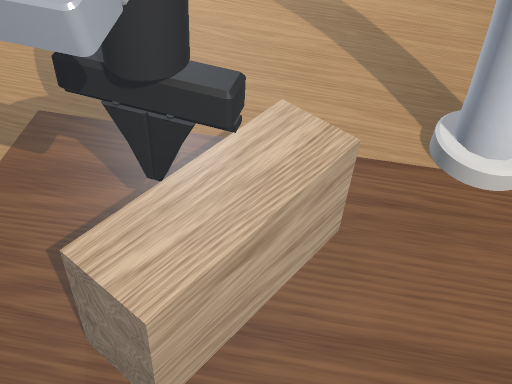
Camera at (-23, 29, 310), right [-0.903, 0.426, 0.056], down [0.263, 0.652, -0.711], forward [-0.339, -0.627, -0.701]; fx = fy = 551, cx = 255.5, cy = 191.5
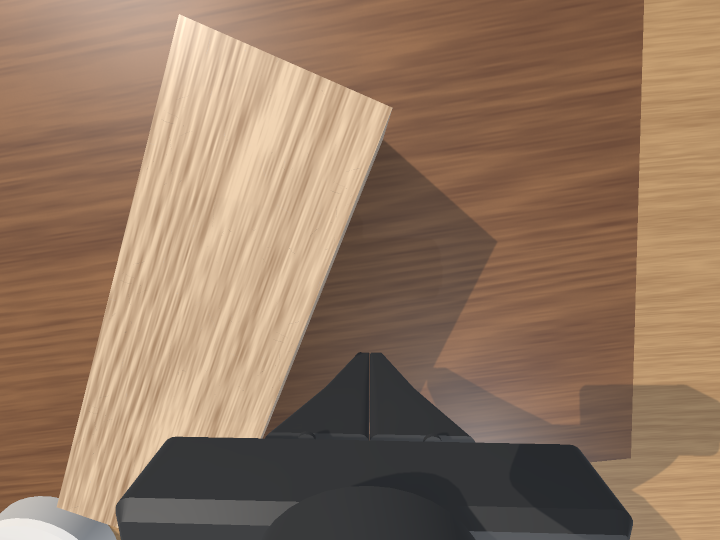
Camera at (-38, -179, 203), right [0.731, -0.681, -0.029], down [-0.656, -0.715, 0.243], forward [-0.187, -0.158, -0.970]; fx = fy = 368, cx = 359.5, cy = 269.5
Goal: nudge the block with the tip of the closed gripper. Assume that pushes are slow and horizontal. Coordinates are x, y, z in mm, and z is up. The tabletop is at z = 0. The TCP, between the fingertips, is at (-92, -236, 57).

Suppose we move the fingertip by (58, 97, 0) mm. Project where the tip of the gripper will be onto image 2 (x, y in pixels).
(308, 89)

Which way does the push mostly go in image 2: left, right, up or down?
up

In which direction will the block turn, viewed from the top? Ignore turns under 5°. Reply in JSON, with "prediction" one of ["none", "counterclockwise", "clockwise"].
{"prediction": "counterclockwise"}
